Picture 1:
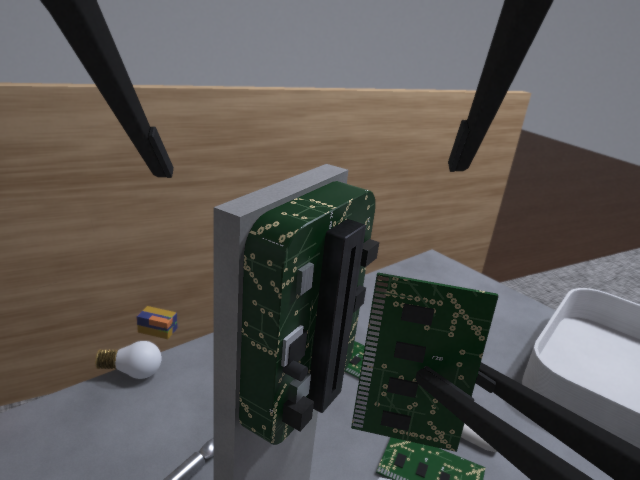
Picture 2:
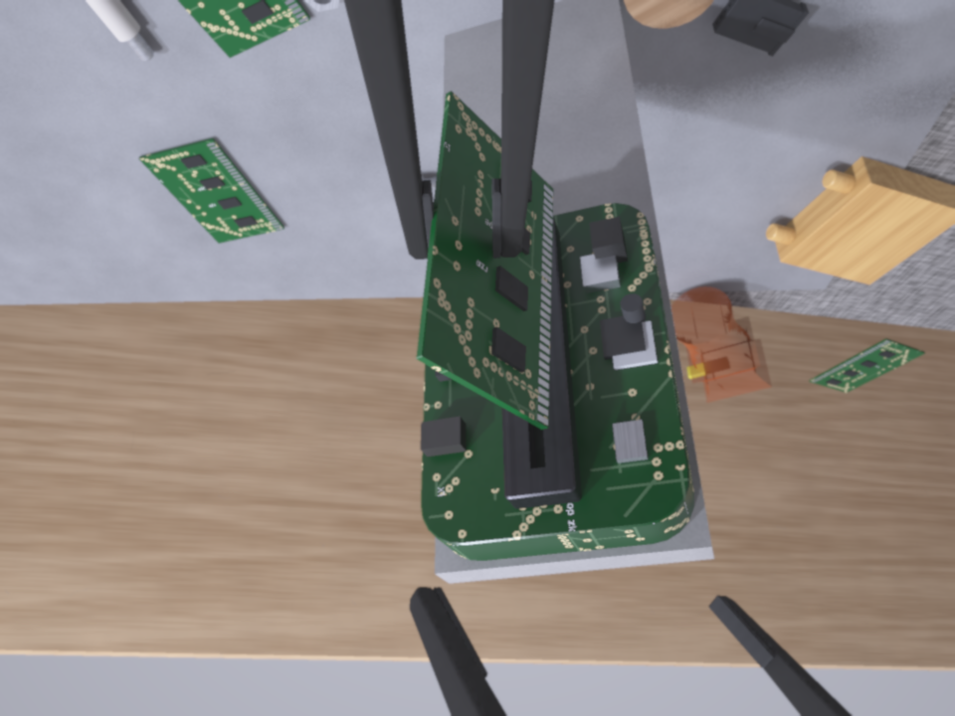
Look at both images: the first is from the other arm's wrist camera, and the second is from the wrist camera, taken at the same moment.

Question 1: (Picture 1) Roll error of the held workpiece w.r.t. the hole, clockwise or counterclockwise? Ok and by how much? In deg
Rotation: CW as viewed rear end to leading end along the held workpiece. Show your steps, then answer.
Across its leading end, its midline runs from (351,424) to (376,276)
Matched to the hole, that would run from (352,419) to (375,279)
So it's rolled about 5° clockwise
Final answer: clockwise, 5°
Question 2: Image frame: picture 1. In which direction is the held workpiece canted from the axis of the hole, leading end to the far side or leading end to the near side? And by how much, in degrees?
near side, 16°
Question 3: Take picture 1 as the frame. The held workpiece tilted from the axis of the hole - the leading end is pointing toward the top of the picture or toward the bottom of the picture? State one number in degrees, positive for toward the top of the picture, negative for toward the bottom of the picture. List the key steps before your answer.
Leading end at (363,355)
30 mm back along its center line: (452,373)
If it were straight, that would be at (448,394)
The difference has a component of 21.4 px toward the top of the picture
At about 3.16 px/mm, that's 21.4 / 3.16 = 6.8 mm
Its rear end leans asin(6.8 / 30) = 13° that way, so its leading end points toward the bottom of the picture
Final answer: -13
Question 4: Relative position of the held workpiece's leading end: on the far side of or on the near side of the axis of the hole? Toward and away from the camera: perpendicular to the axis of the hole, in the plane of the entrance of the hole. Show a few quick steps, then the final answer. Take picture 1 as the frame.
Picture 1: leading end at (363,355), hole at (342,324)
Picture 2: leading end at (548,299), hole at (531,342)
Let g be the gap along the axis, d the offset away from picture 1's camera, and s the offset downward in picture 1
s ≈ 6.6 mm
In picture 1 it looks 10.2 mm out along the axis: 0.94 g + 0.34 d - 0.01 s = 10.2
In picture 2 it looks 6.7 mm out along the axis: 0.55 g + 0.72 d + 0.42 s = 6.7
Solving: g = 12.4 mm, d = -4.0 mm
Final answer: near side
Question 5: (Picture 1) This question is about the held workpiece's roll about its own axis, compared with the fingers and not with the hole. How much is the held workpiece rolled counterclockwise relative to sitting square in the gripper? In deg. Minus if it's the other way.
-5
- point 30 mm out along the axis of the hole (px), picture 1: (420,359)
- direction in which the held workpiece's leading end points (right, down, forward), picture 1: [-0.98, -0.17, 0.14]
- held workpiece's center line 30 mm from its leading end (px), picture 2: (460,231)
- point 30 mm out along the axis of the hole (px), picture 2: (493,269)
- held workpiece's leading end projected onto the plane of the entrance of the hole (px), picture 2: (561,328)
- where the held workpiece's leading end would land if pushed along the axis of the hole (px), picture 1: (331,340)
